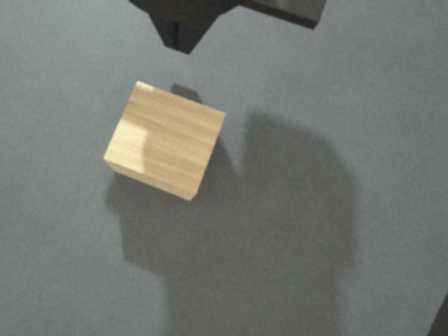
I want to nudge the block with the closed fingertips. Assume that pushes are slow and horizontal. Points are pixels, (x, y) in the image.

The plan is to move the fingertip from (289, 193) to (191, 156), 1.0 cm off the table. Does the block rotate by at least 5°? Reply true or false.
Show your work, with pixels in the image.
In the image, it goes mostly left.
The center of mass is at (165, 144).
The push's line passes through the center of mass.
Pushing left, through the center of mass, slides it with almost no turn.
Answer: false
